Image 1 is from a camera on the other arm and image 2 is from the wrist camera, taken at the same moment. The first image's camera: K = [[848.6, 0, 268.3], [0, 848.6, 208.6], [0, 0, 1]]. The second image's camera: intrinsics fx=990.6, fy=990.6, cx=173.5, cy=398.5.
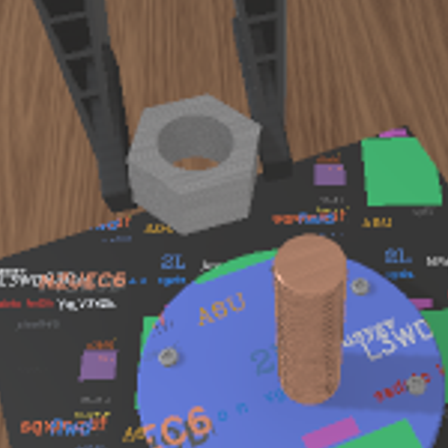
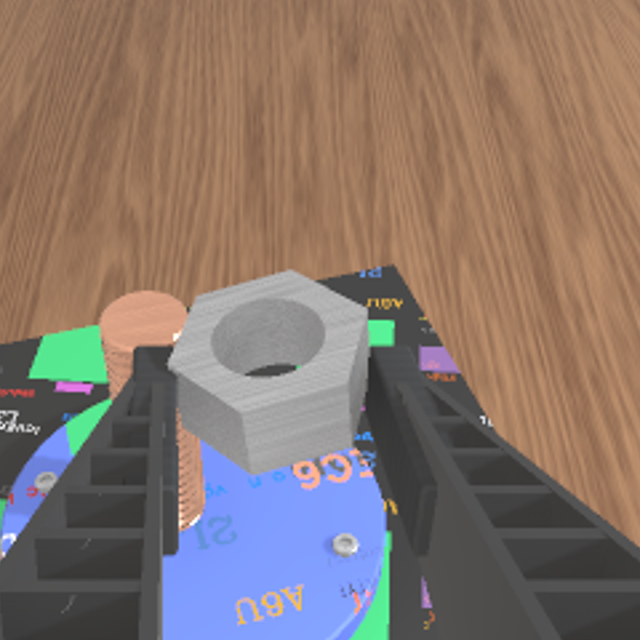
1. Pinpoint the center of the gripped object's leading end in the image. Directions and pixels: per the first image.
(196, 184)
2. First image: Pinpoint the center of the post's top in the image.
(310, 262)
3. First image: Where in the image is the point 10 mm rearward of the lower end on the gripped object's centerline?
(195, 153)
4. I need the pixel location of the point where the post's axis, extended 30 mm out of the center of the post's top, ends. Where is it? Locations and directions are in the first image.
(310, 168)
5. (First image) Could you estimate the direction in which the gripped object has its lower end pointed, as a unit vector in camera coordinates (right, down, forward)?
[-0.06, 0.63, 0.77]
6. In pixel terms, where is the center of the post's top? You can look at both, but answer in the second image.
(143, 318)
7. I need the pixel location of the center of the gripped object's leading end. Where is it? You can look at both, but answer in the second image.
(277, 401)
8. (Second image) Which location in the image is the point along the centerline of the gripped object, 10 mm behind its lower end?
(270, 354)
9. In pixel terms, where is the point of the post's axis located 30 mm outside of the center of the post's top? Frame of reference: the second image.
(123, 168)
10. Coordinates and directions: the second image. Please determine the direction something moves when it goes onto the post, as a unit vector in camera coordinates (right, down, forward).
[0.08, 0.69, 0.72]
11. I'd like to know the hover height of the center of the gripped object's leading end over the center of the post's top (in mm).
3 mm
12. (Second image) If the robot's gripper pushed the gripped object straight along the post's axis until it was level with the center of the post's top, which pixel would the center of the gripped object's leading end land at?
(277, 413)
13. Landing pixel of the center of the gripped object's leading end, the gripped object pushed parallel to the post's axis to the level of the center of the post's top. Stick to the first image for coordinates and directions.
(197, 191)
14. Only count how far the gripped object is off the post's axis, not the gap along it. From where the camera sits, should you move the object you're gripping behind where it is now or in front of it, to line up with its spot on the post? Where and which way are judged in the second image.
Behind
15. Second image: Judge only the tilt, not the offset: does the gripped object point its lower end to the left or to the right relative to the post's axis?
right
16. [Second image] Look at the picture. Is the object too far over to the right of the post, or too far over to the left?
right
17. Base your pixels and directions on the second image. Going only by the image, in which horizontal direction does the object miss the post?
Rightward
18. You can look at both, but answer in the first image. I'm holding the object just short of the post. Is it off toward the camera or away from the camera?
It's off away from the camera.
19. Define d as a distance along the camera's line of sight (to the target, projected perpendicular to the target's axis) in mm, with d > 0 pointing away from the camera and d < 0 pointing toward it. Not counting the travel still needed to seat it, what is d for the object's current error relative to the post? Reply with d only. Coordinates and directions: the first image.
22
